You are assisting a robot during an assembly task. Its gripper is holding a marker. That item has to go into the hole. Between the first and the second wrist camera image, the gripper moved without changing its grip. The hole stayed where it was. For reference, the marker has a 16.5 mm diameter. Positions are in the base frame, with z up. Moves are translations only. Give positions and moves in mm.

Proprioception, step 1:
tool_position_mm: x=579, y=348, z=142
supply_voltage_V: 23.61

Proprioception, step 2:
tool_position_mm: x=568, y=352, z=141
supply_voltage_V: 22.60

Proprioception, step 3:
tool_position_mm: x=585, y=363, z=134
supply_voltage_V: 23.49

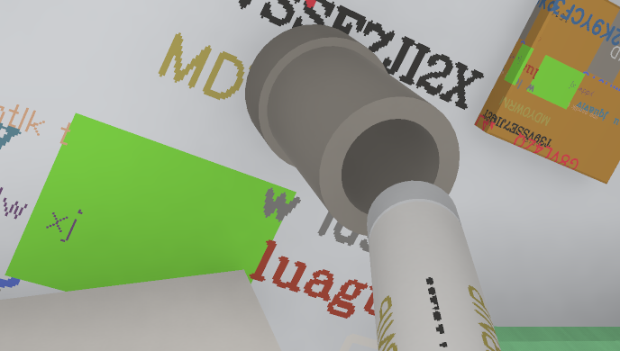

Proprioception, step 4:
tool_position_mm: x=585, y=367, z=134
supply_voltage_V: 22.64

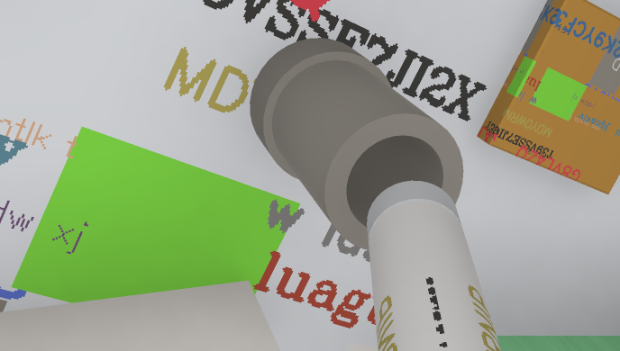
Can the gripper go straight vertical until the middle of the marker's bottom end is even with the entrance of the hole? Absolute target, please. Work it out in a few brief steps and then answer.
Now at x=585, y=367, z=134
Move by x=0, y=0, z=-8
x: 585 + 0 = 585
y: 367 + 0 = 367
z: 134 - 8 = 126
Final answer: x=585, y=367, z=126

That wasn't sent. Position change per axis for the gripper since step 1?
x=6, y=19, z=-8

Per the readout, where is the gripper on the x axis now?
585

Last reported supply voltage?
22.64 V
